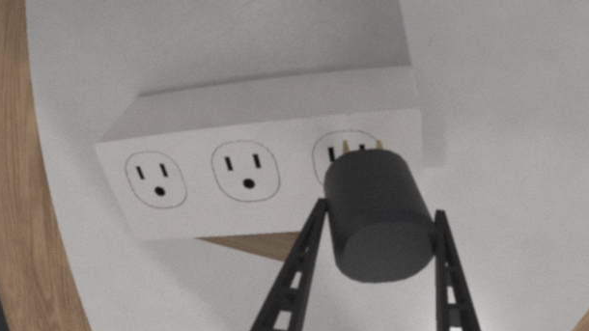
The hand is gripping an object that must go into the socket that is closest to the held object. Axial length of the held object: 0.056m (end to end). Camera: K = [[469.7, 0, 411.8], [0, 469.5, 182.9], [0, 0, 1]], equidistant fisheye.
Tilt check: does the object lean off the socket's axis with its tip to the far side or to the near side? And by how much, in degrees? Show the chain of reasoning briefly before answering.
Tip at [360, 158]
50 mm back along its center line: [384, 241]
If it were straight, that would be at [357, 250]
The difference has a component of 8.1 px to the near side
At about 2.43 px/mm, that's 8.1 / 2.43 = 3.3 mm
Its tail end leans asin(3.3 / 50) = 4° that way, so its tip points to the far side
Answer: 4° to the far side
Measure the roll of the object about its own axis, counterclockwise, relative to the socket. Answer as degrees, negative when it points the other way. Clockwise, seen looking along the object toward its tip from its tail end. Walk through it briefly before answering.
Across its tip, its midline runs from [342, 159] to [378, 158]
Matched to the socket, that would run from [342, 162] to [378, 155]
So it's rolled about 9° clockwise
Answer: -9
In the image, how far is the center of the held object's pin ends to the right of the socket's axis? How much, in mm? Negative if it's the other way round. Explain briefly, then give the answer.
Tip at [360, 158], socket at [348, 163]
Gap along the axis ≈ 10.0 mm
Pushed straight in, it lands at [360, 145]
Its miss has a component of 11.3 px right
Scale that way ≈ 2.46 px/mm
Offset = 11.3 / 2.46 = 4.6 mm
Answer: 4.6
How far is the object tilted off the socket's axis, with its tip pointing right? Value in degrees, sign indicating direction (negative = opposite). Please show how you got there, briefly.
Tip at [360, 158]
50 mm back along its center line: [384, 241]
If it were straight, that would be at [357, 250]
The difference has a component of 26.2 px right
At about 3.35 px/mm, that's 26.2 / 3.35 = 7.8 mm
Its tail end leans asin(7.8 / 50) = 9° that way, so its tip points left
Answer: -9
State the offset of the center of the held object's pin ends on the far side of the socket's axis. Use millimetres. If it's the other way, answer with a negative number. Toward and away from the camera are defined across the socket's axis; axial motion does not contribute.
-9.0
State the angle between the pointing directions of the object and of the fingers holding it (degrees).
15
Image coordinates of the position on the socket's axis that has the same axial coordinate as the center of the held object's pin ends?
[347, 177]
